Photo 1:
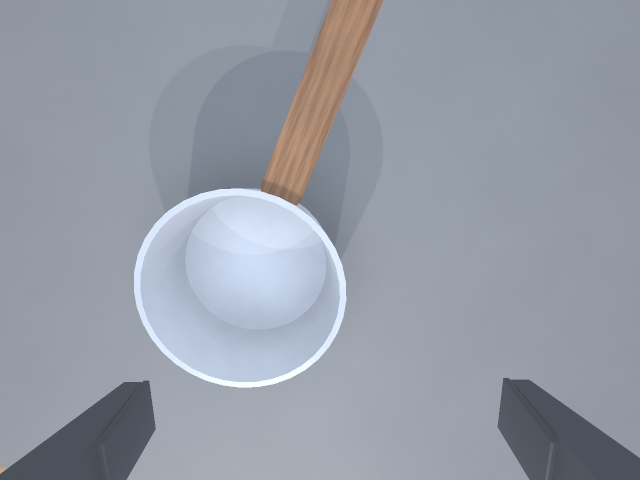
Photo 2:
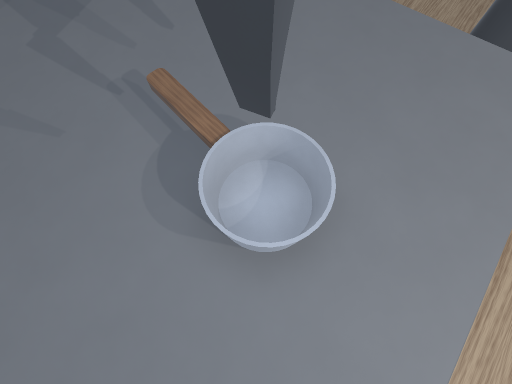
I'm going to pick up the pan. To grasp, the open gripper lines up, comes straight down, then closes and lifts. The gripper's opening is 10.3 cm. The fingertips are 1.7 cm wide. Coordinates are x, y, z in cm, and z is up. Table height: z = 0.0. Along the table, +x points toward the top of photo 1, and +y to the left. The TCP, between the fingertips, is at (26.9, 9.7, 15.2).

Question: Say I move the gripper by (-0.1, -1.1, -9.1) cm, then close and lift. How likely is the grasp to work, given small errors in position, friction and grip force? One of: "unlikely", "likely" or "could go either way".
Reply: unlikely

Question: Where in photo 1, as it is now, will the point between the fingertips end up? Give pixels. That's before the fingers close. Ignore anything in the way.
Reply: (345, 292)
